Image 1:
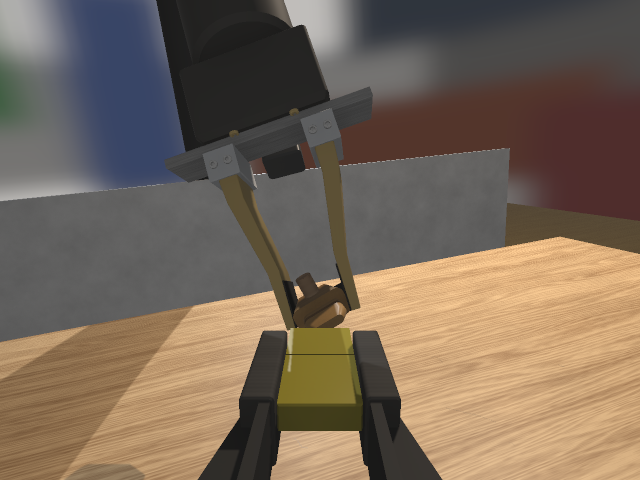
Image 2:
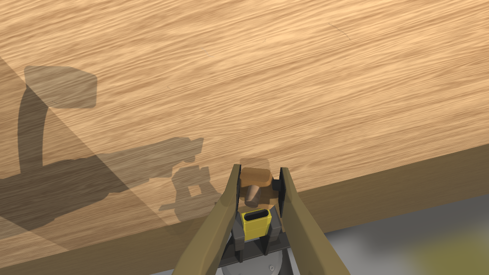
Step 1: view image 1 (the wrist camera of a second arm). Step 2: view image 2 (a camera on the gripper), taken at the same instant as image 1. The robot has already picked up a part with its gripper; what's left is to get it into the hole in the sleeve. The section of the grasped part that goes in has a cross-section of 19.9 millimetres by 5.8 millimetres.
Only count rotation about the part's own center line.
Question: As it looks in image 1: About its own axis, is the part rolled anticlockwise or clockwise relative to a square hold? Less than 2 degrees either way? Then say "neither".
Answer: Anticlockwise
